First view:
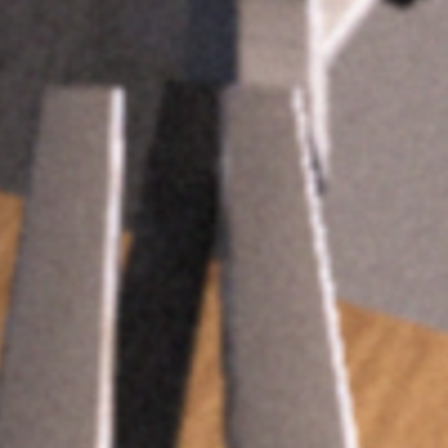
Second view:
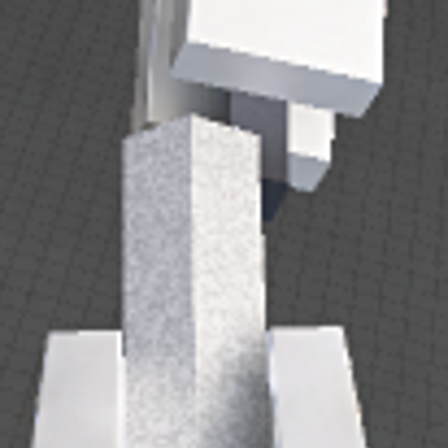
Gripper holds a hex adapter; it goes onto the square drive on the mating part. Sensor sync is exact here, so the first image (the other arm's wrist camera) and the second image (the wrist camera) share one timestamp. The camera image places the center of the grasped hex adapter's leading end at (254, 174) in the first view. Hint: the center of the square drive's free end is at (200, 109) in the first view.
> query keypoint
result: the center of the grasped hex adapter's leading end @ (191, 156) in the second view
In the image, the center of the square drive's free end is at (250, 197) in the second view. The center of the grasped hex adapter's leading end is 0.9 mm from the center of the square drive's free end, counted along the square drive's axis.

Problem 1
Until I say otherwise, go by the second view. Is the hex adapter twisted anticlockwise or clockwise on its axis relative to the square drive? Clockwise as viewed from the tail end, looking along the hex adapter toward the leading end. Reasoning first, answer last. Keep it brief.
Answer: Across its leading end, its midline runs from (125, 158) to (256, 155)
Matched to the square drive, that would run from (128, 146) to (253, 166)
So it's rolled about 17° anticlockwise
Answer: anticlockwise
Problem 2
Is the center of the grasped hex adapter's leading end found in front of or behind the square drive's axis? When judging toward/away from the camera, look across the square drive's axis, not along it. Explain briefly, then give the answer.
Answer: The second view: leading end at (191, 156), square drive at (250, 197)
The first view: leading end at (254, 174), square drive at (200, 109)
Let g be the gap along the axis, d the offset away from the second view's camera, and s the offset to the right in the second view
s ≈ -5.9 mm
In the second view it looks -3.9 mm out along the axis: 0.77 g + 0.64 d + 0.01 s = -3.9
In the first view it looks 6.1 mm across the axis (right is positive): -0.99 d + 0.15 s = 6.1
Solving: g = 0.9 mm, d = -7.1 mm
Answer: in front
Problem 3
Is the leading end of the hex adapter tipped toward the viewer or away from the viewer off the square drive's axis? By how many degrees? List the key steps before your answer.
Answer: If it were straight, the hex adapter would be seen about 49° from end-on
It's seen about 55° from end-on
Its tail end leans 55 - 49 = 6° away from the viewer, so its leading end points toward the viewer
Answer: 6° toward
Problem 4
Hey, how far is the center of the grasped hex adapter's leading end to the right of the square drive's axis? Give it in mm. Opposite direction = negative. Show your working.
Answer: Leading end at (191, 156), square drive at (250, 197)
Gap along the axis ≈ 0.9 mm
Pushed straight on, it lands at (191, 149)
Its miss has a component of 59.8 px to the left
Scale that way ≈ 10.22 px/mm
Offset = 59.8 / 10.22 = 5.9 mm
Answer: -5.9
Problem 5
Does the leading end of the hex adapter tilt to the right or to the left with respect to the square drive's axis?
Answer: left
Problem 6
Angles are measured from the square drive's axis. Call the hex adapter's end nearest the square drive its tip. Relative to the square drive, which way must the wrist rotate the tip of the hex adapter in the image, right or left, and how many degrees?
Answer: Right, 2 degrees
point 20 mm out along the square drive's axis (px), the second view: (251, 362)
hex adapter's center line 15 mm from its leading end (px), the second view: (194, 290)
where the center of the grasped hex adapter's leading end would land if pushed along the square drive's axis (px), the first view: (253, 180)
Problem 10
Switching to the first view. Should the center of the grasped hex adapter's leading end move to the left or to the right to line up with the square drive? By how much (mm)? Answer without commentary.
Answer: 6.0 mm left
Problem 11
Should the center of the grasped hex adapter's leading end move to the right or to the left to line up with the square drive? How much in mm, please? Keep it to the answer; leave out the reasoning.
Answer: 6.0 mm left
